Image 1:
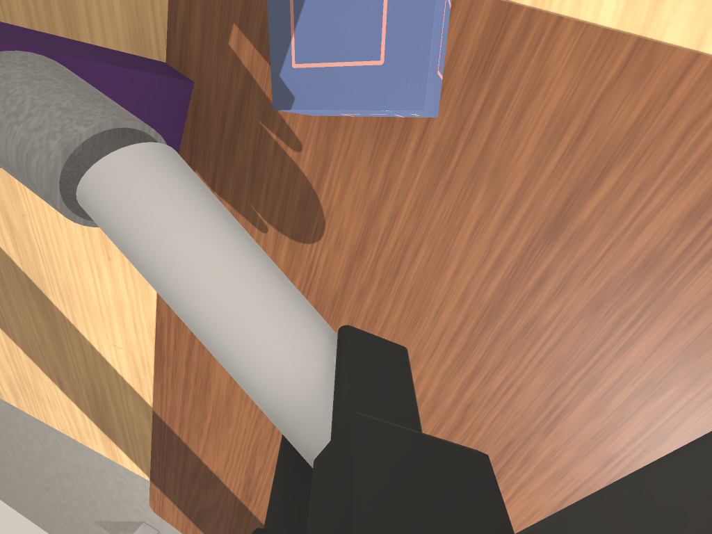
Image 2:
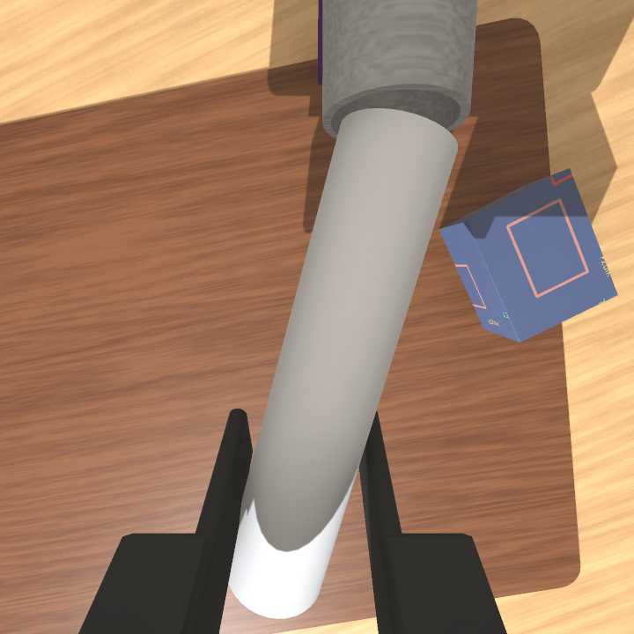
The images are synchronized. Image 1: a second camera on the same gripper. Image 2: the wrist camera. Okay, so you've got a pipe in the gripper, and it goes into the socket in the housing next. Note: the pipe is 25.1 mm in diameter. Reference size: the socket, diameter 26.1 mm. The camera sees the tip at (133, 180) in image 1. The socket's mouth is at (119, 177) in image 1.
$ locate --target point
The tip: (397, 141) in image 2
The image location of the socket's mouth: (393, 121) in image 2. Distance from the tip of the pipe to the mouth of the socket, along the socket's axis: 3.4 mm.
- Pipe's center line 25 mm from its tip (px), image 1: (200, 256)
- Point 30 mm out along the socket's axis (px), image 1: (211, 245)
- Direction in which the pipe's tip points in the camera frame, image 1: [-0.66, -0.75, -0.01]
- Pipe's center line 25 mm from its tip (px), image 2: (364, 256)
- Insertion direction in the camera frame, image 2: [0.00, -0.99, -0.15]
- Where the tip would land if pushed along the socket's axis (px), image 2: (397, 123)
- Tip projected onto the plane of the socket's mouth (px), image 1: (123, 173)
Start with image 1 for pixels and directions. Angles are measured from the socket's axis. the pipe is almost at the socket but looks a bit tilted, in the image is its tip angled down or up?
its tip is angled up.
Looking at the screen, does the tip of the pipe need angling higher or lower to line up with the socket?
Lower
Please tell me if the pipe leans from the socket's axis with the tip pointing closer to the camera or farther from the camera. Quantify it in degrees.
9° closer
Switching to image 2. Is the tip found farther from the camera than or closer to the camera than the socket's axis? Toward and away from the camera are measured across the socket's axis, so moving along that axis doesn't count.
Farther
